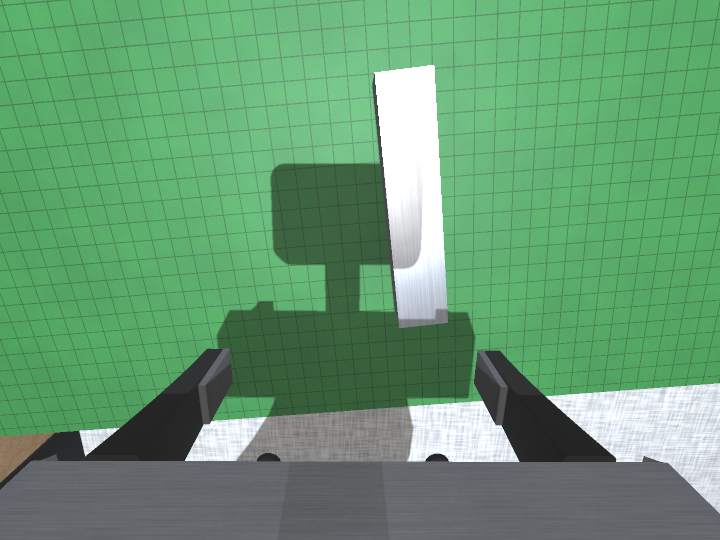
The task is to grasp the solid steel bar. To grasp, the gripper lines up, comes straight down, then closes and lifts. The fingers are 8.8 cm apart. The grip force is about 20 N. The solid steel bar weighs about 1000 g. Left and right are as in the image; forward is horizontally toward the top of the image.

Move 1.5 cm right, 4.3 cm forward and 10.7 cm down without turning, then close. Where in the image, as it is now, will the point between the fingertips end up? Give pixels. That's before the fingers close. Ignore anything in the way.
[379, 206]

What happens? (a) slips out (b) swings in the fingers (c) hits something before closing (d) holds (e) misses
d
